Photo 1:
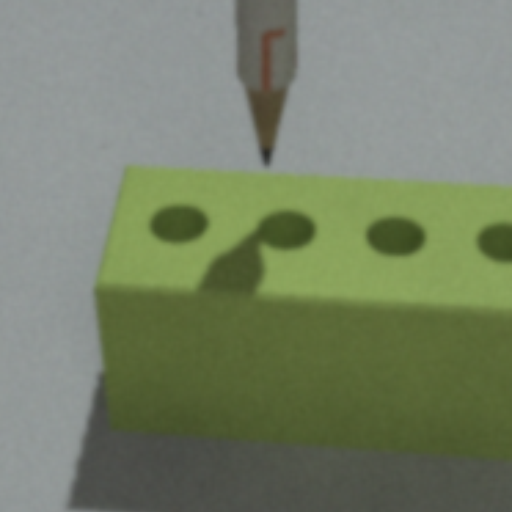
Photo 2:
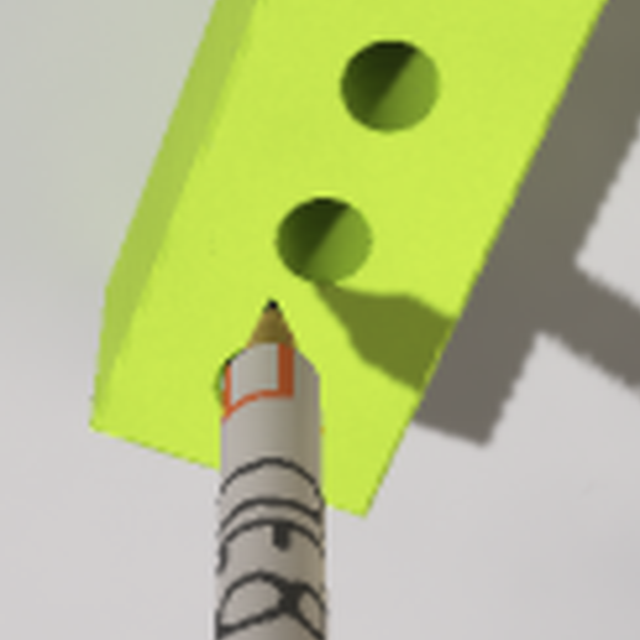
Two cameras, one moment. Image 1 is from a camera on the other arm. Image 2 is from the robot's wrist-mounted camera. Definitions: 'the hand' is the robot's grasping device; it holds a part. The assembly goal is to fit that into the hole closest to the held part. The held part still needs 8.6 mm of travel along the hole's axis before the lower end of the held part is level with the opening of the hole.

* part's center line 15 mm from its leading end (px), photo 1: (266, 78)
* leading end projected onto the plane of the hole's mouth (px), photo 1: (266, 211)
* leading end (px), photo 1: (266, 165)
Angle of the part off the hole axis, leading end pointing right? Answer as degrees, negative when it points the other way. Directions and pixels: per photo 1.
0
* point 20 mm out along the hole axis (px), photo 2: (327, 344)
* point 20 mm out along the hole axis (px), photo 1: (287, 117)
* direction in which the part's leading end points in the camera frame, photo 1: [0.04, 0.67, 0.75]
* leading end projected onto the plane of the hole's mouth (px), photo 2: (272, 259)
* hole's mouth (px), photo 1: (286, 229)
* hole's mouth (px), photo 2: (324, 242)
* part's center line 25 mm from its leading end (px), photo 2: (271, 440)
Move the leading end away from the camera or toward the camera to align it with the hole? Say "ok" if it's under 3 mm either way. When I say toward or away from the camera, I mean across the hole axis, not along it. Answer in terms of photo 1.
toward
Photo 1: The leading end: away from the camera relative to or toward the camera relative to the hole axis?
away
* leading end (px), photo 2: (272, 302)
